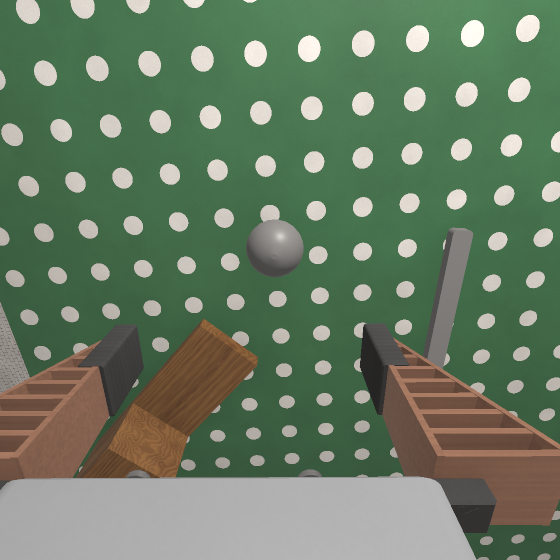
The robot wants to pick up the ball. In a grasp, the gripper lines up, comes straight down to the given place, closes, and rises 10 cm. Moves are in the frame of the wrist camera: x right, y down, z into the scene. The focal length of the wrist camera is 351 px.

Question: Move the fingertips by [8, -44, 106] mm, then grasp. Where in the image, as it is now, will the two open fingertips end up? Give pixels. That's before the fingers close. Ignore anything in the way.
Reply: [214, 253] and [337, 252]

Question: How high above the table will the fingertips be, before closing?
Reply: 24 mm

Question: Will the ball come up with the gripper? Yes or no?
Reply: Yes
